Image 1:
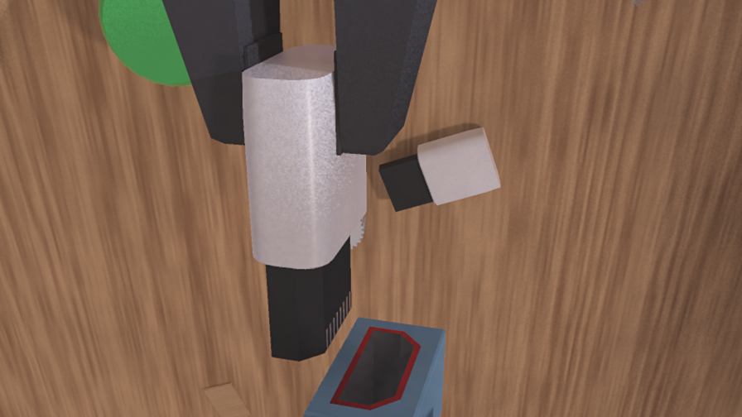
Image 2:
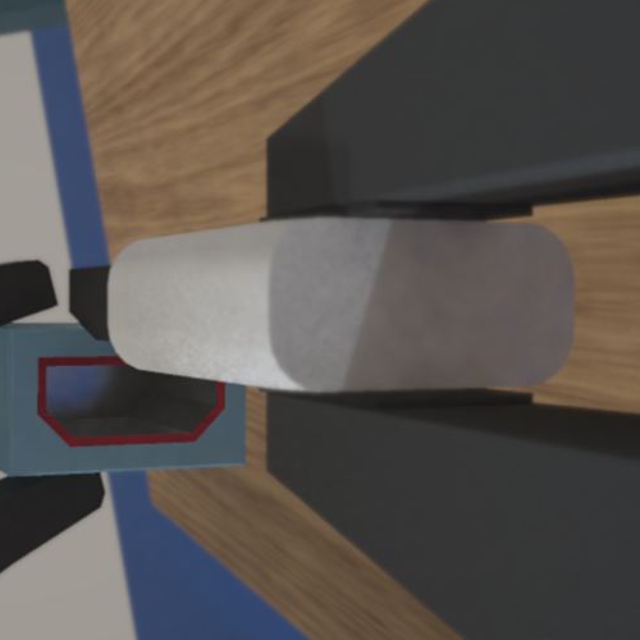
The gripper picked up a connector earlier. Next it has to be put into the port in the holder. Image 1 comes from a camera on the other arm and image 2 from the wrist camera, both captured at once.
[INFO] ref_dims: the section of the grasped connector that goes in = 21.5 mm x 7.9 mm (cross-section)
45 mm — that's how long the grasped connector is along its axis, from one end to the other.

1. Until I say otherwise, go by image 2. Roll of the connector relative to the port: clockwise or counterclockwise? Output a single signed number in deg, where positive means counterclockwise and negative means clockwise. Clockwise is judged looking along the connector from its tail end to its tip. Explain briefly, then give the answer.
Across its tip, its midline runs from [156, 339] to [156, 269]
Matched to the port, that would run from [156, 339] to [156, 269]
So it's rolled about 0°
Final answer: 0
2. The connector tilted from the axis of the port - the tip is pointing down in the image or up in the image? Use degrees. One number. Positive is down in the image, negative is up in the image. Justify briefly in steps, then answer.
Tip at [156, 304]
30 mm back along its center line: [306, 304]
If it were straight, that would be at [309, 308]
The difference has a component of 3.7 px up in the image
At about 11.61 px/mm, that's 3.7 / 11.61 = 0.3 mm
Its tail end leans asin(0.3 / 30) = 1° that way, so its tip points down in the image
Final answer: 1
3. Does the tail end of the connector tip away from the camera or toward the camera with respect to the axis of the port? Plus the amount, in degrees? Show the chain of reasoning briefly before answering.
If it were straight, the connector would be seen about 26° from end-on
It's seen about 25° from end-on
Its tail end leans 26 - 25 = 1° toward the camera, so its tip points away from the camera
Final answer: toward, 1°
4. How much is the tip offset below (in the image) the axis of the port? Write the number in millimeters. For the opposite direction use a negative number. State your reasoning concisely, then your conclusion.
Tip at [156, 304], port at [133, 400]
Gap along the axis ≈ 5.6 mm
Pushed straight in, it lands at [135, 304]
Its miss has a component of 95.6 px up in the image
Scale that way ≈ 8.44 px/mm
Offset = 95.6 / 8.44 = 11.3 mm
Final answer: -11.3
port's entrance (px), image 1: [381, 366]
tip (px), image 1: [316, 327]
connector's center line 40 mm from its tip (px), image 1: [308, 96]
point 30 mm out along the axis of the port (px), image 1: [383, 201]
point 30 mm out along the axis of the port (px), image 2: [270, 432]
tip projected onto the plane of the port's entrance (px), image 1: [317, 355]
